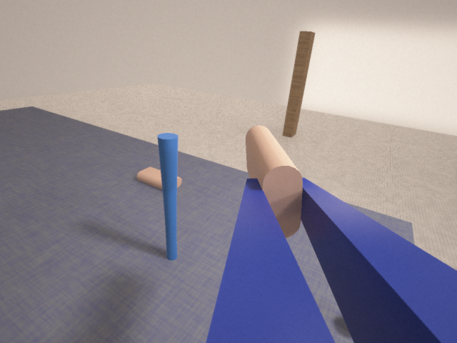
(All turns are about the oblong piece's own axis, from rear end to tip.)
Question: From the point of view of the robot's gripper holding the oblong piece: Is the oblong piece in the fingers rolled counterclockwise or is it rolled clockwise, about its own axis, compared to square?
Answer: counterclockwise
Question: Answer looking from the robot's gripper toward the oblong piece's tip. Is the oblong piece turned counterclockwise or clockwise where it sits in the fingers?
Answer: counterclockwise
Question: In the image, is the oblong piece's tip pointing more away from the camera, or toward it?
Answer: away
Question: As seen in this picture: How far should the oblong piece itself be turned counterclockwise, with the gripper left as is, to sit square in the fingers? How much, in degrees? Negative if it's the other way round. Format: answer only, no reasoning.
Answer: -4
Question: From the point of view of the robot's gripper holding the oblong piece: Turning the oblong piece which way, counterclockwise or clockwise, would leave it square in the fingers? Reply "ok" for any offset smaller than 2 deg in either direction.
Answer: clockwise
